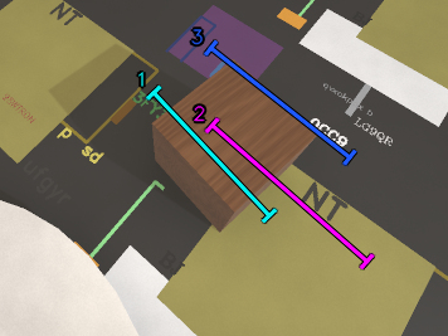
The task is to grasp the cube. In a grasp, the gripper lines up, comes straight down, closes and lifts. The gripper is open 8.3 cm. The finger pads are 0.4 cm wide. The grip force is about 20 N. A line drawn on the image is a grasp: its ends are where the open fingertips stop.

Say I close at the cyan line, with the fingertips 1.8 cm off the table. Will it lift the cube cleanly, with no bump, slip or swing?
Yes
